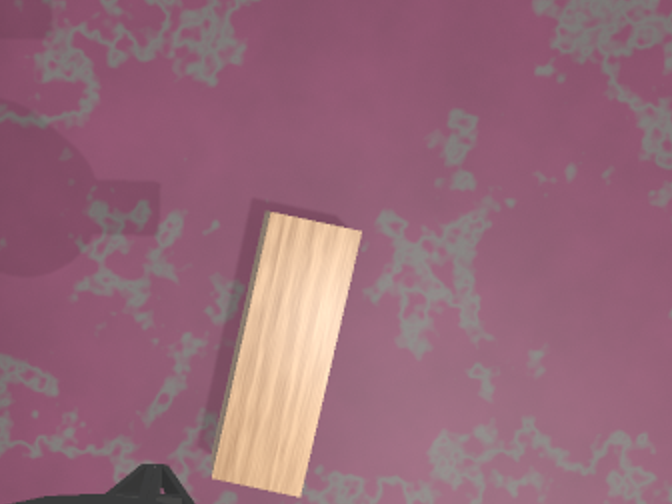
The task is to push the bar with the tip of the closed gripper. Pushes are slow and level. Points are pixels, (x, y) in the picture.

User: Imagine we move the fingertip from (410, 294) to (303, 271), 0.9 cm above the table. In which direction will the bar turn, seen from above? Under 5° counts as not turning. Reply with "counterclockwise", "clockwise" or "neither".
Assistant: counterclockwise
